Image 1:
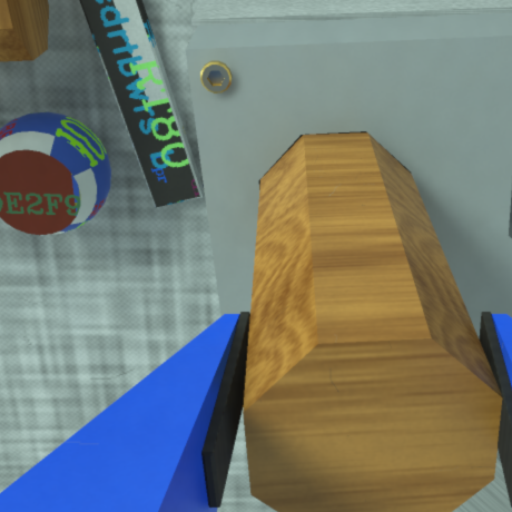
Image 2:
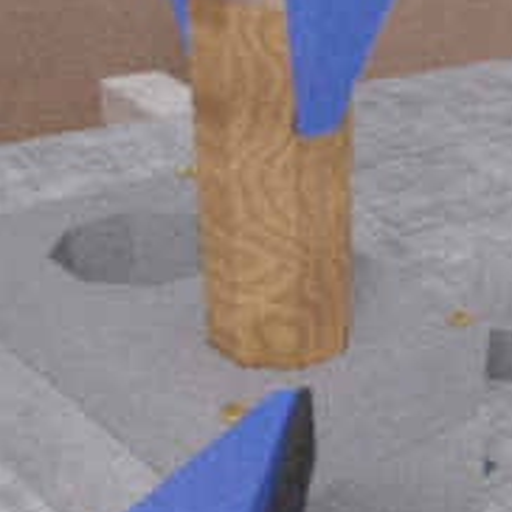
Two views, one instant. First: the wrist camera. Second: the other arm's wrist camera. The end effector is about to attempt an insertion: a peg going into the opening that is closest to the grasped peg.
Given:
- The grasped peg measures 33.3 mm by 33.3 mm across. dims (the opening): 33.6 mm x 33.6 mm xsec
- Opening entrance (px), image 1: (336, 206)
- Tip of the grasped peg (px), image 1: (337, 206)
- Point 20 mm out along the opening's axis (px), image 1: (342, 244)
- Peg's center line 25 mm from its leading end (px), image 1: (344, 255)
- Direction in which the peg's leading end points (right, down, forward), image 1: [-0.09, -0.49, 0.87]
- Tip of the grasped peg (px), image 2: (279, 333)
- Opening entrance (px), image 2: (280, 333)
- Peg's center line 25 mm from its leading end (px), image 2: (277, 240)
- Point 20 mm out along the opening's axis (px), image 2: (278, 260)
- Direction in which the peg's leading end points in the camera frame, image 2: [-0.07, 0.85, 0.52]
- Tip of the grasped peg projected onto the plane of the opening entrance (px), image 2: (279, 333)
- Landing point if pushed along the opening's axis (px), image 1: (337, 205)
